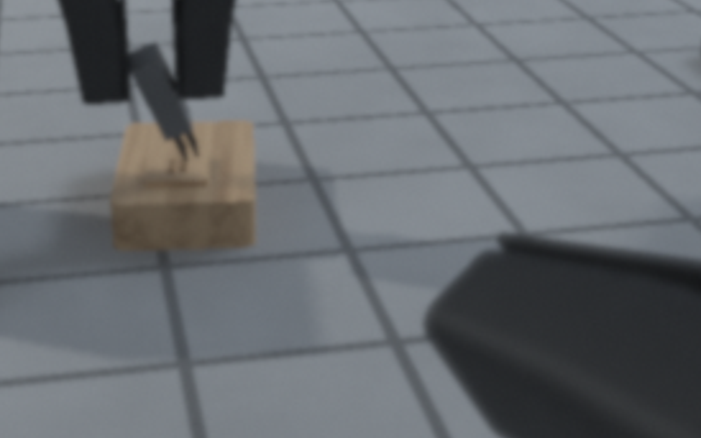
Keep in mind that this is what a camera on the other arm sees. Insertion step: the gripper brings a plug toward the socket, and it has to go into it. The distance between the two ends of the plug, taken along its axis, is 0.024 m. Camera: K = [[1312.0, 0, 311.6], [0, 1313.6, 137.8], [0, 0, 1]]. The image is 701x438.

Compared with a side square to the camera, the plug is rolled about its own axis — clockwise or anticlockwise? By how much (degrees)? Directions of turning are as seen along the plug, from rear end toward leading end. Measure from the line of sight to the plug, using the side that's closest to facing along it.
Unclear from this view: somewhere between 24° clockwise and 19° anticlockwise. A closer look or another angle would help.
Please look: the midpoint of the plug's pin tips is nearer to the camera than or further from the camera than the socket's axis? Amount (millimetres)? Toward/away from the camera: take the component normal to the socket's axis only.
Nearer, 1.5 mm
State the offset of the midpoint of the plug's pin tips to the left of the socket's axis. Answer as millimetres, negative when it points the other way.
-3.0
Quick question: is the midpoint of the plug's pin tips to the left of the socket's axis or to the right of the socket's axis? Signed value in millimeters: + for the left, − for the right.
-3.0
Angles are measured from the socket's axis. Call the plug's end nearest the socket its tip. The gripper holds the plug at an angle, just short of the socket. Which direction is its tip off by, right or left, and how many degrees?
Right, 21 degrees
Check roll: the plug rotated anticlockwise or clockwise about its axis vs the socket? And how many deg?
Hard to tell from this view: probably between 14° clockwise and 28° anticlockwise. I'd look again from closer, or from another side.
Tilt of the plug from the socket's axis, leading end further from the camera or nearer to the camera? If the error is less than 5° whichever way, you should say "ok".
Further
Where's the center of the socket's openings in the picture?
(177, 166)
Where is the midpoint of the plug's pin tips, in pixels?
(191, 152)
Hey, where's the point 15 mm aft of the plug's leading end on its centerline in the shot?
(161, 93)
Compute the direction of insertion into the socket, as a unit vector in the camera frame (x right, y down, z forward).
[0.00, 0.93, 0.36]
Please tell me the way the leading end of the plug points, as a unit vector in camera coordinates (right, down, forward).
[0.35, 0.79, 0.51]
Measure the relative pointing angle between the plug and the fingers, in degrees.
22°
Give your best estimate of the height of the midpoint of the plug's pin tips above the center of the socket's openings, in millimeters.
3.6 mm
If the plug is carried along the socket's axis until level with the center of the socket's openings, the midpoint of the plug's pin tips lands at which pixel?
(192, 168)
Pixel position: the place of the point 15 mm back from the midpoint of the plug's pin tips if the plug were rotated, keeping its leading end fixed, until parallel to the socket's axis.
(188, 83)
